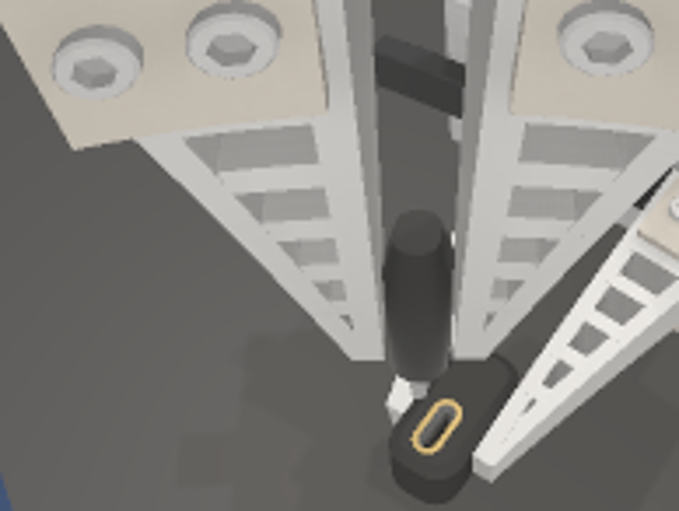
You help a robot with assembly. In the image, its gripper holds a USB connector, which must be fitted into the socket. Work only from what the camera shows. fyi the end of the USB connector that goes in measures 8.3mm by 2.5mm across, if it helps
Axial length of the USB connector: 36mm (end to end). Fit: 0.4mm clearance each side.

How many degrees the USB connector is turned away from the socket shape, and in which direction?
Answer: 27° counterclockwise
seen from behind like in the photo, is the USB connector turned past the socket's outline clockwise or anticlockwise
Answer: anticlockwise
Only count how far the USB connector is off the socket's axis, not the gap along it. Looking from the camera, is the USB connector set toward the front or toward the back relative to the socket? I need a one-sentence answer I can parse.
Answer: It is set toward the back.
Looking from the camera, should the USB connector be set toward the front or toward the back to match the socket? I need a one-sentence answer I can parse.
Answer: It should be set toward the front.
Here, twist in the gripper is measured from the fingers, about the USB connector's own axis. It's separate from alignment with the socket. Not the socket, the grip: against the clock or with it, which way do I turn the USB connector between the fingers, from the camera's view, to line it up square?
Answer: against
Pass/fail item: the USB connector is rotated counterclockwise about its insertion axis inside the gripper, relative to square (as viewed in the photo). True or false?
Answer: False
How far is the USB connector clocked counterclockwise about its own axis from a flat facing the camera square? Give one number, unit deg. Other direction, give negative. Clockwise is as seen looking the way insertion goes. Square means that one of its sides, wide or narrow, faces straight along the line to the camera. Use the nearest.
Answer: -8
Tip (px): (421, 375)
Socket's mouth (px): (437, 426)
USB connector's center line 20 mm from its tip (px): (419, 305)
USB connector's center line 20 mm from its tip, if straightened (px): (421, 307)
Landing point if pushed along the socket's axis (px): (421, 412)
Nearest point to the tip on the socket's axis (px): (439, 390)
